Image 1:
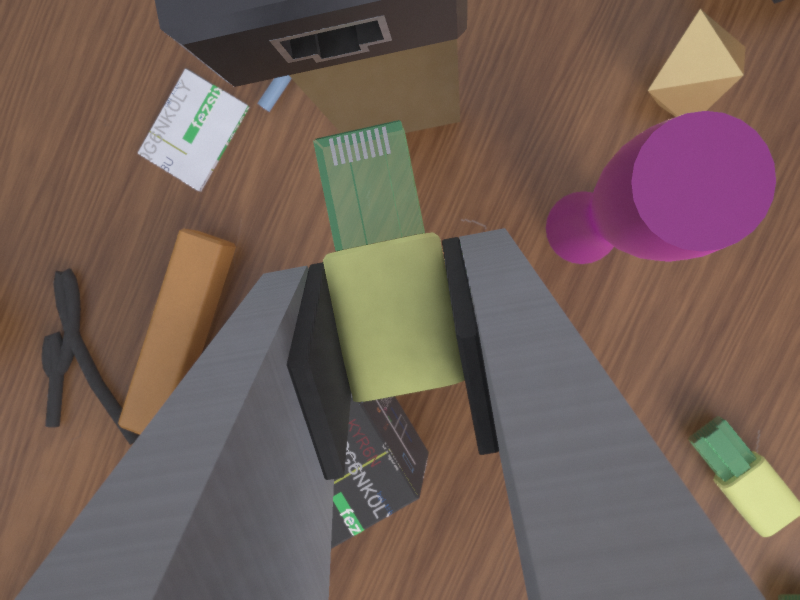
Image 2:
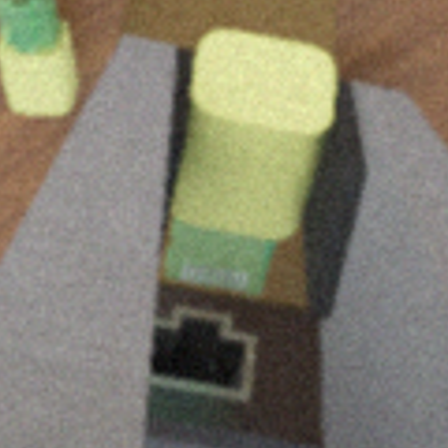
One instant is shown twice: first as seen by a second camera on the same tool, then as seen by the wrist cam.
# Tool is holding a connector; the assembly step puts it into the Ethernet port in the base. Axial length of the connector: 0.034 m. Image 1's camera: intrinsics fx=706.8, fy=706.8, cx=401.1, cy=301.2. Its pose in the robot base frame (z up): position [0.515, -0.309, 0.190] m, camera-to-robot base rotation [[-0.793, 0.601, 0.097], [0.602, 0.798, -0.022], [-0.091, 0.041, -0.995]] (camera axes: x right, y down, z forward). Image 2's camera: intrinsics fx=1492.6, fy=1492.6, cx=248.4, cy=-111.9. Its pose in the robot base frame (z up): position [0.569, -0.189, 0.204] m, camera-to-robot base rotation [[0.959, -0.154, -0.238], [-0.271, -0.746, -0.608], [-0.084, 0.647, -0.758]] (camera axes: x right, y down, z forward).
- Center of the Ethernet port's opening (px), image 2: x=197, y=358
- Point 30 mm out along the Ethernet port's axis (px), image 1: x=377, y=279
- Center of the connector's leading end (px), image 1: x=359, y=134
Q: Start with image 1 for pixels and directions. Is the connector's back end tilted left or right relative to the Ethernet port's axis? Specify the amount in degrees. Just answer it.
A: 1 degree right
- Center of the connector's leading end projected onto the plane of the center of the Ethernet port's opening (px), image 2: x=200, y=311
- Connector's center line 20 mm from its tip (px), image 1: x=389, y=281
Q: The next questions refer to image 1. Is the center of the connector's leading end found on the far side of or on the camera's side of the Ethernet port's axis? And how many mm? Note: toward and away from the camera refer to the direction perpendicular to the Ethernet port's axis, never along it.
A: 6.5 mm to the far side
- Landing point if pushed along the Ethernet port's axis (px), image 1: x=345, y=55
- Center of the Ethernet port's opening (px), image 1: x=333, y=40
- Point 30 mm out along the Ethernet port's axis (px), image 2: x=243, y=212
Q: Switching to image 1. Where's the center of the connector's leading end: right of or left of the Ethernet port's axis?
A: Right
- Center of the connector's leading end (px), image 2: x=214, y=263
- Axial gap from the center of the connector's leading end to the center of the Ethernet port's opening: 10.5 mm
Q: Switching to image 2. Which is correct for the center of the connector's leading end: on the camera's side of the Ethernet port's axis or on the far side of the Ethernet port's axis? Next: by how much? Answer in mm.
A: 6.4 mm to the far side
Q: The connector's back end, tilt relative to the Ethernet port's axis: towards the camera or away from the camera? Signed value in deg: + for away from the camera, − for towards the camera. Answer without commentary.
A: 0
